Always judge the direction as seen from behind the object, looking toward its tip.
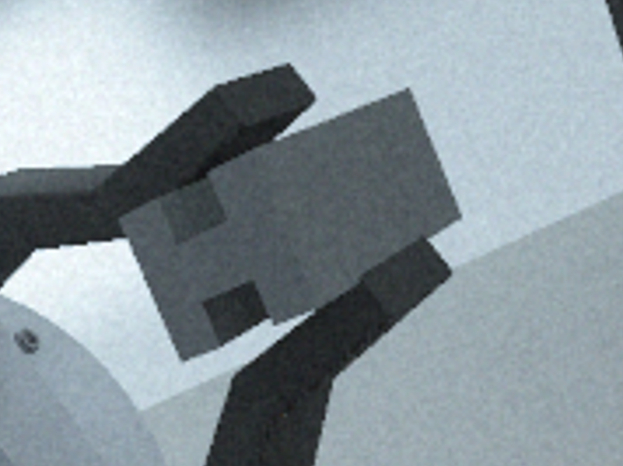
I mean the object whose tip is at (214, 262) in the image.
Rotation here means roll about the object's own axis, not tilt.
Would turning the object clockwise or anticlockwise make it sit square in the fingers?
Clockwise
